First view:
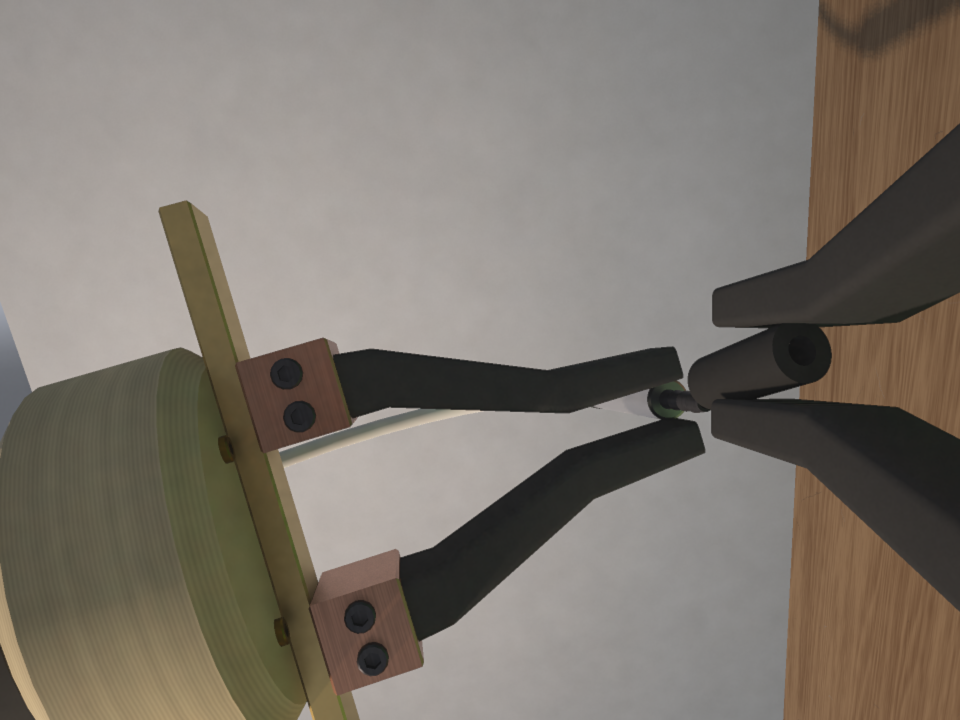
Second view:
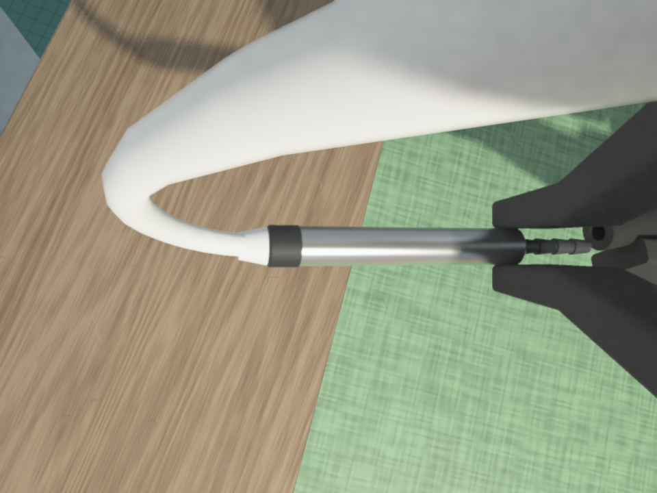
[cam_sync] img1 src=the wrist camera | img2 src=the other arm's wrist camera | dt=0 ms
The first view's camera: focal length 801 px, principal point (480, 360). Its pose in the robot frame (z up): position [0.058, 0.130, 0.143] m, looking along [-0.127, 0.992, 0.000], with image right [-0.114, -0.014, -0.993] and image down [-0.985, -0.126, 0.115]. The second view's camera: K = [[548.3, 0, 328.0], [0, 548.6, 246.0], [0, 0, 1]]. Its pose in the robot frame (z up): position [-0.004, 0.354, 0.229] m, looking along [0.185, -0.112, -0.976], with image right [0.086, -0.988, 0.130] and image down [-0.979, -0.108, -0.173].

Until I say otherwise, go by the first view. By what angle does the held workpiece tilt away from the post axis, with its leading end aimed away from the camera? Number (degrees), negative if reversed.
-6

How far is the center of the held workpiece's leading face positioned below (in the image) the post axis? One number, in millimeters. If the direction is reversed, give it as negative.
-3.7

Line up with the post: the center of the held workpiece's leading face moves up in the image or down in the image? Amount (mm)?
Down, 3.7 mm

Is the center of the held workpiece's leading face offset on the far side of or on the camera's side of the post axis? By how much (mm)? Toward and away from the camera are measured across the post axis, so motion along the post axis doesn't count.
Camera's side, 0.6 mm

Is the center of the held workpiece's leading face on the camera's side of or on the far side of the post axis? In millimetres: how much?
Camera's side, 0.6 mm

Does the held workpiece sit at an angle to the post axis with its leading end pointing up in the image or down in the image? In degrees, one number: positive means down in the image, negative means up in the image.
12

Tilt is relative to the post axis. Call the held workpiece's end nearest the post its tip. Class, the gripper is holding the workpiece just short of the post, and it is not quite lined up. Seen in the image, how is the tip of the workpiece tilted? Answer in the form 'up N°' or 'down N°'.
down 12°
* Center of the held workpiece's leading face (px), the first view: (711, 382)
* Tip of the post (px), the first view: (705, 403)
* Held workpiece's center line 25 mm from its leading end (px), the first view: (795, 353)
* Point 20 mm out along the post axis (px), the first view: (754, 408)
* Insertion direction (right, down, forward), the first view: [-0.11, 0.01, 0.99]
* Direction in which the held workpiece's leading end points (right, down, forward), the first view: [-0.22, 0.20, 0.95]
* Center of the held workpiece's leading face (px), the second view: (597, 232)
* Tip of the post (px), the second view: (587, 246)
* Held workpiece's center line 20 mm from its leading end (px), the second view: (650, 221)
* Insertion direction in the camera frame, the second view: [-0.97, 0.00, -0.24]
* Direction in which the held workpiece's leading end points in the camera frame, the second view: [-0.91, 0.15, -0.40]
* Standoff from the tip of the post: 3.7 mm
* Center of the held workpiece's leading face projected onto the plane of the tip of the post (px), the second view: (585, 231)
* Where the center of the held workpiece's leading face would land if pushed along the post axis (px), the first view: (703, 382)
